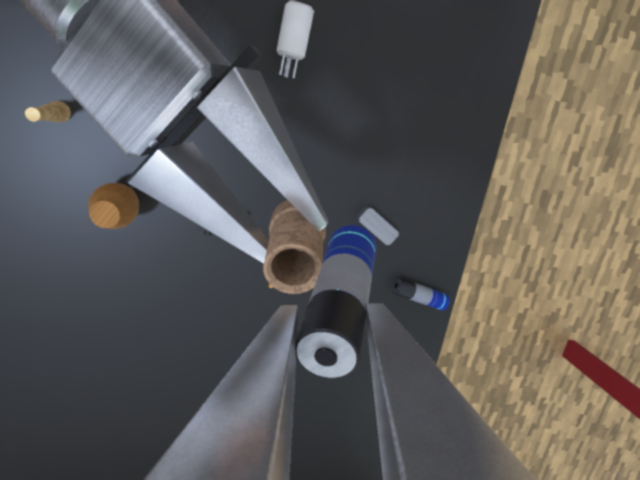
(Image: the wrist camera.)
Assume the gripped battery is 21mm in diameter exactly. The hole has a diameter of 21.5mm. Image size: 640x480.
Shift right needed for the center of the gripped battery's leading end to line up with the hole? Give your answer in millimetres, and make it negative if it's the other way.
-27.8
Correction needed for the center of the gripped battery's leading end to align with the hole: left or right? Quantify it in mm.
left, 27.8 mm
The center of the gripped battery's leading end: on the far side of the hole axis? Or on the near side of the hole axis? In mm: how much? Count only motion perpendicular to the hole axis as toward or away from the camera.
near side, 16.5 mm
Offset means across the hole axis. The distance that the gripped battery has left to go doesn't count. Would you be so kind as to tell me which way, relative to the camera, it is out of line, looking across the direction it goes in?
Toward the camera
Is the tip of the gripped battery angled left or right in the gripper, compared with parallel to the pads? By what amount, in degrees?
right, 10°
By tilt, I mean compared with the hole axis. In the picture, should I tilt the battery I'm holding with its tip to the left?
Yes
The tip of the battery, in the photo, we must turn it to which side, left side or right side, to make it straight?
left
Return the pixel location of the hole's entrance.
[292, 269]
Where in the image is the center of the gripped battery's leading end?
[352, 245]
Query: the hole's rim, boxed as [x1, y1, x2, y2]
[270, 250, 315, 287]
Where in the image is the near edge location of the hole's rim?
[292, 250]
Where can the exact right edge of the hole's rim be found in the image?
[315, 270]
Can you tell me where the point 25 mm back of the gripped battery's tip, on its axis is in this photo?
[345, 276]
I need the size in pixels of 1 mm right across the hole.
2.1
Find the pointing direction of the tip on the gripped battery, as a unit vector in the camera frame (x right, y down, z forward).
[0.19, -0.49, 0.85]
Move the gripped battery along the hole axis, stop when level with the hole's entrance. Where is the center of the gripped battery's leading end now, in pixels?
[352, 240]
